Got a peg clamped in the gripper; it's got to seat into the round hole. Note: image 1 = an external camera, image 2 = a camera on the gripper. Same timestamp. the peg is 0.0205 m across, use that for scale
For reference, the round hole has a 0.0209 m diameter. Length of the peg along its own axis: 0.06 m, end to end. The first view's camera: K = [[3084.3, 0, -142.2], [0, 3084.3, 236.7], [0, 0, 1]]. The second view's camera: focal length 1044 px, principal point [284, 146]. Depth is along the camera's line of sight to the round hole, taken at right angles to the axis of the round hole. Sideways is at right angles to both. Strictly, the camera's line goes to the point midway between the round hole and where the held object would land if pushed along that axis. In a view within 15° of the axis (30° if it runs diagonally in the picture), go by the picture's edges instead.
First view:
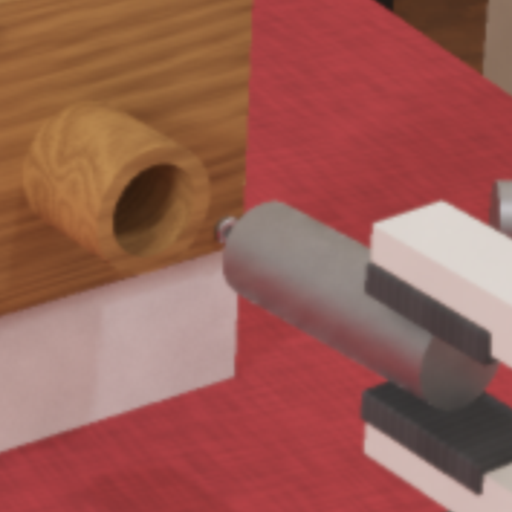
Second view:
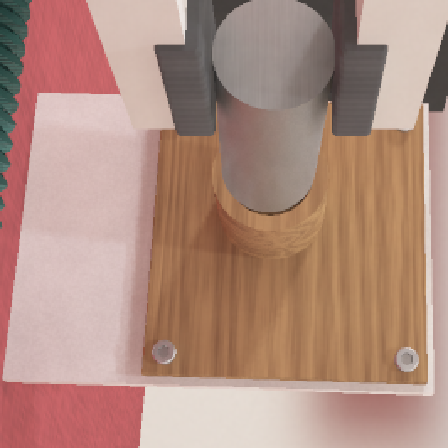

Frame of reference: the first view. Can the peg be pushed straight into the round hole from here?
No. Shift the peg 4.9 mm down in the image and 5.8 mm towards the camera. Then guide it straight in.
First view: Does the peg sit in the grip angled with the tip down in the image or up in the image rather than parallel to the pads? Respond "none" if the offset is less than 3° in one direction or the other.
none
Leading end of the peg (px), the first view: [262, 249]
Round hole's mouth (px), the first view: [153, 210]
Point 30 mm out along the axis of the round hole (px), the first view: [241, 265]
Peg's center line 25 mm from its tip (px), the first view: [342, 293]
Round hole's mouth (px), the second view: [270, 174]
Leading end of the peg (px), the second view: [268, 167]
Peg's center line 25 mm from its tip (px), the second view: [270, 126]
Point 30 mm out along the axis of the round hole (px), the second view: [268, 129]
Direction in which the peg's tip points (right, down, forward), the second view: [-0.03, 0.33, 0.94]
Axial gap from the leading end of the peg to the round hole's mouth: 26.9 mm
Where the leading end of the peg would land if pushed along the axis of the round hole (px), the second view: [270, 204]
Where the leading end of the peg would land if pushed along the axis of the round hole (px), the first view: [183, 200]
